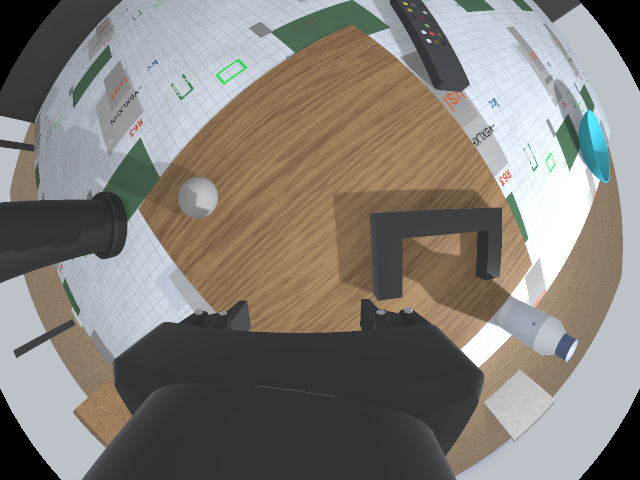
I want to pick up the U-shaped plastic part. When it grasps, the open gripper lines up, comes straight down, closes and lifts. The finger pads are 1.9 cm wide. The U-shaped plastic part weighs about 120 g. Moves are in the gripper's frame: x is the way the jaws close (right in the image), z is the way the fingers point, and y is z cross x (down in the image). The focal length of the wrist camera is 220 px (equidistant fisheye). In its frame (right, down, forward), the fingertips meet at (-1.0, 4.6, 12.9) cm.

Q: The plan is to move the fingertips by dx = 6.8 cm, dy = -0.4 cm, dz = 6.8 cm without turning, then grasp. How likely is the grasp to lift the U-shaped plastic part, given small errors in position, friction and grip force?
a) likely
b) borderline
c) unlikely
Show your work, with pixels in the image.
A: Open fingertips: (344, 276) and (415, 272)
Their height above the table: 1.6 cm
Way in: clear.
The fingers overlap it by 0.4 cm from their tips.
Width at the pads: 2.4 cm
Once gripped, the pads press on it head-on.
Weight: about 120 g
Center of mass: (445, 237), 7.2 cm horizontally from the middle of where it's gripped
The pads can hold that.
Answer: a
